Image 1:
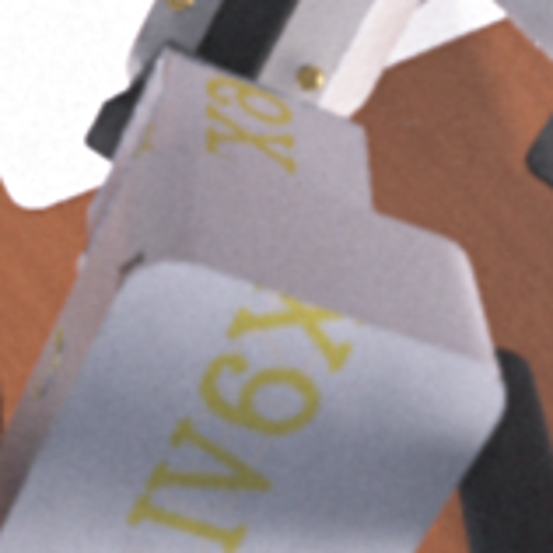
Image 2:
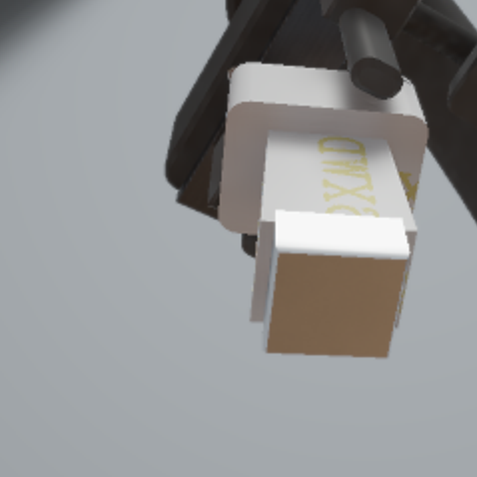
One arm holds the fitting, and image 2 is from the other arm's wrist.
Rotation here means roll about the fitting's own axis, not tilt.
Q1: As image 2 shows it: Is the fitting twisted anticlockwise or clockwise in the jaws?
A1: anticlockwise

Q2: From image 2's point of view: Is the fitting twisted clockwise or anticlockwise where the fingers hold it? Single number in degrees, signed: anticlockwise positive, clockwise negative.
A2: +23

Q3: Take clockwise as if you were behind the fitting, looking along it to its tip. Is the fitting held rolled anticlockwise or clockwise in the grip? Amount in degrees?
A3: 23° clockwise
